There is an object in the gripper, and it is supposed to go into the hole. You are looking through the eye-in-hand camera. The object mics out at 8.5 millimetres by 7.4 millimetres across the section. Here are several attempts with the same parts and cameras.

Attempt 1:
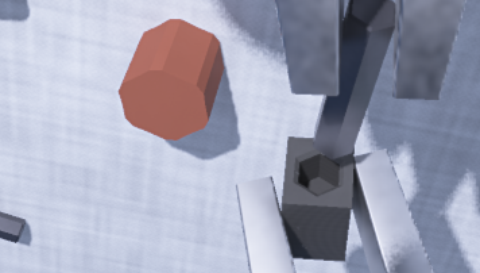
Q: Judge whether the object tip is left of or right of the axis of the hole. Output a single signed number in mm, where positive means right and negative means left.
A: 2.2
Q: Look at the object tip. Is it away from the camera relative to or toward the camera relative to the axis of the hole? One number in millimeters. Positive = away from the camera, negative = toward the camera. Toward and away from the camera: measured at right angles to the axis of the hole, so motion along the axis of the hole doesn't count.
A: 2.0
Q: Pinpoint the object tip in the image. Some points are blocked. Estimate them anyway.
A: (332, 141)
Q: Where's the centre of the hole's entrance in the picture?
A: (319, 171)

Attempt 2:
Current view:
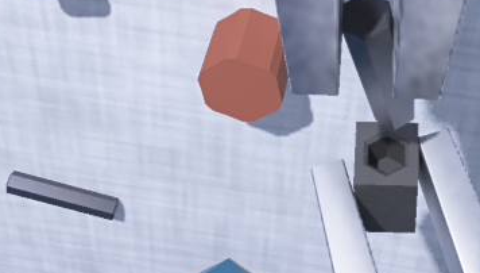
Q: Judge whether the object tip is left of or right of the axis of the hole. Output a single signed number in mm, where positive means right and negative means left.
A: 1.7
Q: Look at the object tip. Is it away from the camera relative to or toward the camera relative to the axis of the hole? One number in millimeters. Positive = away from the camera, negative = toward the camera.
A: -1.1
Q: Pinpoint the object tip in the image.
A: (395, 110)
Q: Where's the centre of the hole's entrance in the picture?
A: (386, 152)

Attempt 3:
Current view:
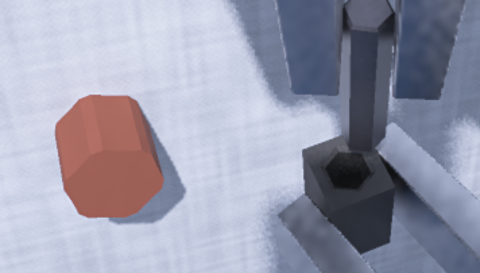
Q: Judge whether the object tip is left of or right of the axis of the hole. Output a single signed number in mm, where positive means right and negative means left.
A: 2.6
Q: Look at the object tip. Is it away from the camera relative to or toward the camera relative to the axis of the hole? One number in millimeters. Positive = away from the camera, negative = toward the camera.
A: 3.2
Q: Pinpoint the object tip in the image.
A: (363, 134)
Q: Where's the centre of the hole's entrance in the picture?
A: (348, 168)
